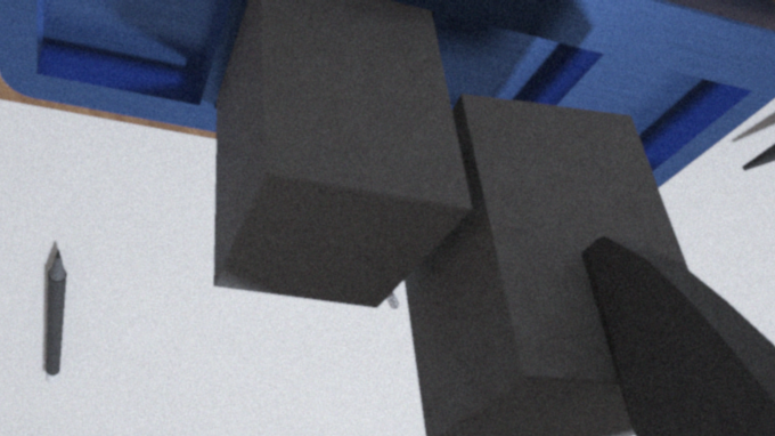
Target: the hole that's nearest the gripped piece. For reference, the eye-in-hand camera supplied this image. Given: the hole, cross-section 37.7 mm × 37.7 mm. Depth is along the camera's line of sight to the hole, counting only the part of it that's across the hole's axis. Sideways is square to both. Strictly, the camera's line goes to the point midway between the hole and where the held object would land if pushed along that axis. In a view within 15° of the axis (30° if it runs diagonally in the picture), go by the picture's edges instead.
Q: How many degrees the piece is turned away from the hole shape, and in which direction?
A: 6° counterclockwise
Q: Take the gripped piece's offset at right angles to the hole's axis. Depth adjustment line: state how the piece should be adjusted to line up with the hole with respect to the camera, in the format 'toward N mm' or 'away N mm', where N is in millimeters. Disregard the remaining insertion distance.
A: toward 1 mm
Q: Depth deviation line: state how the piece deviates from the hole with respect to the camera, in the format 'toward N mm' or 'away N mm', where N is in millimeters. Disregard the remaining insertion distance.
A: away 1 mm
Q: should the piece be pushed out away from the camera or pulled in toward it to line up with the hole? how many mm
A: pulled in toward the camera, 1 mm
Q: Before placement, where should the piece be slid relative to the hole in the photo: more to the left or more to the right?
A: It should be slid more to the left.
